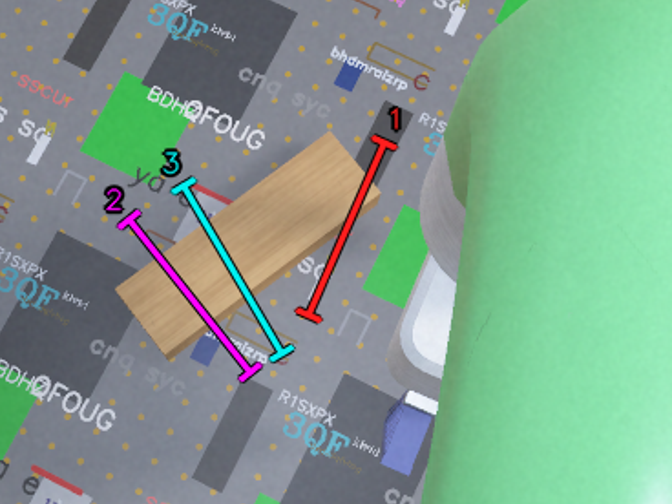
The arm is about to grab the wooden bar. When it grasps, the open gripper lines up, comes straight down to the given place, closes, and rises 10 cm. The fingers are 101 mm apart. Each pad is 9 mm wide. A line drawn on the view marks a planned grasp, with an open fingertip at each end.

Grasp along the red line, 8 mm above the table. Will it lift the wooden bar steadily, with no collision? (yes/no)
no
